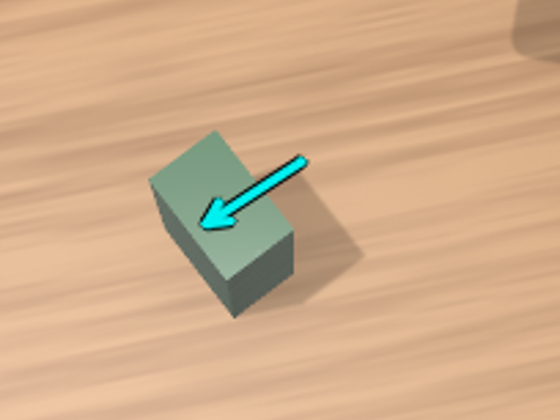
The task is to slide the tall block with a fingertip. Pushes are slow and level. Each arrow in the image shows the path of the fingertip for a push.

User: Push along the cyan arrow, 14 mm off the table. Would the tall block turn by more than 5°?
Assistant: Yes.
